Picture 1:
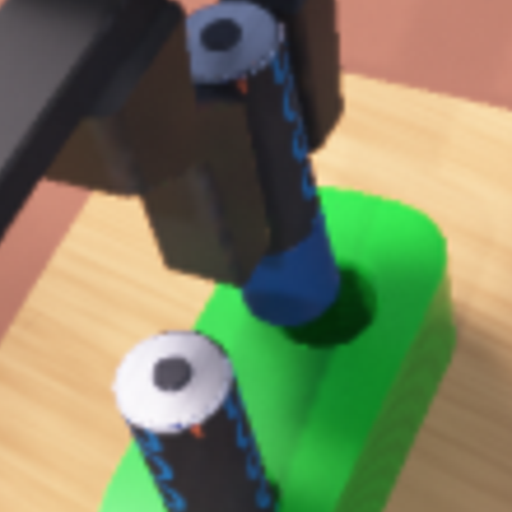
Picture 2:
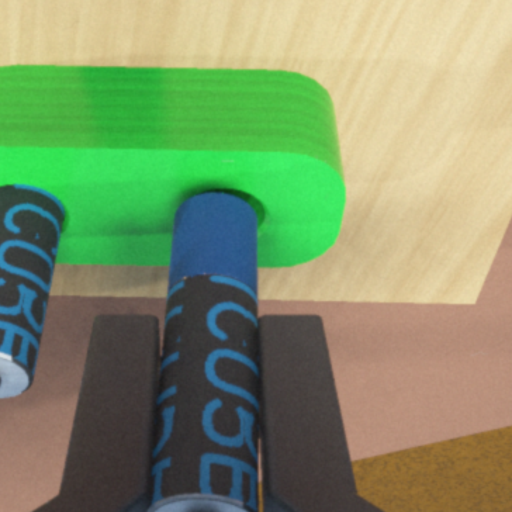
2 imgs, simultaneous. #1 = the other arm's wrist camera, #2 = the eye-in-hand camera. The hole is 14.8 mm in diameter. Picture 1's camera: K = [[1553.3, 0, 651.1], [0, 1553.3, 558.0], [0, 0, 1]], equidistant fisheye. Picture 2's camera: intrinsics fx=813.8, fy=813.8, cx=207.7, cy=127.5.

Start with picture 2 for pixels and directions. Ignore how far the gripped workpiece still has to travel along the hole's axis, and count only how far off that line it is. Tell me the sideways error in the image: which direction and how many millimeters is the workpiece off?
Left, 1 mm
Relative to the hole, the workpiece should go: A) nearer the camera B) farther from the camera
B
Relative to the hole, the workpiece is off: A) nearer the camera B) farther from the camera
A
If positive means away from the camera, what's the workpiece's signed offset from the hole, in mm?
-5 mm
